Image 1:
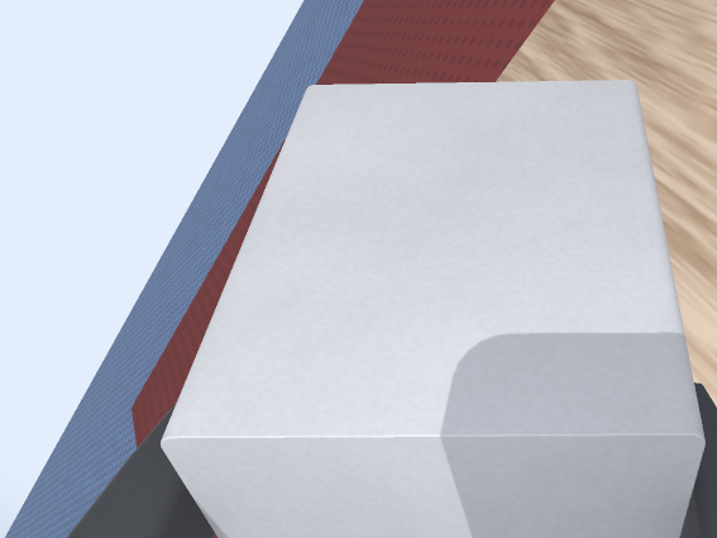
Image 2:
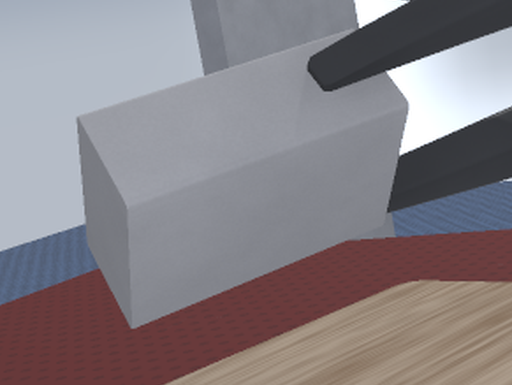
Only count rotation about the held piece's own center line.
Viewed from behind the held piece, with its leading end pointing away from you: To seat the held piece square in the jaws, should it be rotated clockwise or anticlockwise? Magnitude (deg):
Clockwise, 2 degrees
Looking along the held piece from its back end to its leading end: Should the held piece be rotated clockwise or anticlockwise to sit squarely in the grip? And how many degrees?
Clockwise, 2 degrees
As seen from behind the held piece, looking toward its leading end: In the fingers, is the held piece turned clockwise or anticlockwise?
Anticlockwise
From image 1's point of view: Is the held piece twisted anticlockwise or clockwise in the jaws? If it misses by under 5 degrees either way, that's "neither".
neither
